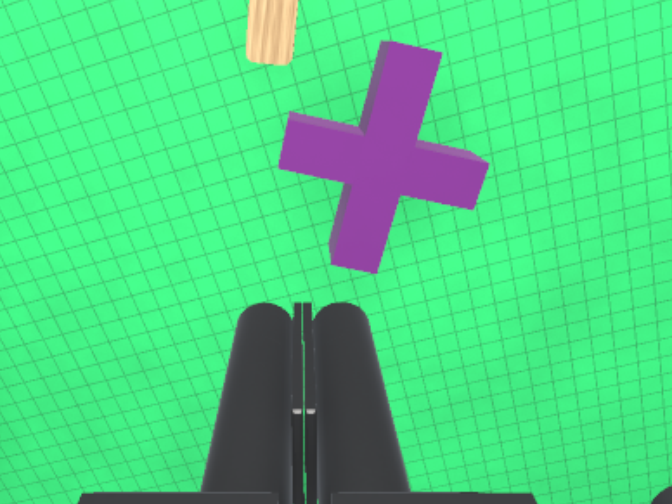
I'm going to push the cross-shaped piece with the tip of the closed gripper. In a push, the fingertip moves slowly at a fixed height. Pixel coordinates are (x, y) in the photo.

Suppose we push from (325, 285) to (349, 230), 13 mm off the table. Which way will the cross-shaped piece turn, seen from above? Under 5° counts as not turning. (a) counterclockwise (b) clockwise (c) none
c

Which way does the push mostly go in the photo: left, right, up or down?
up
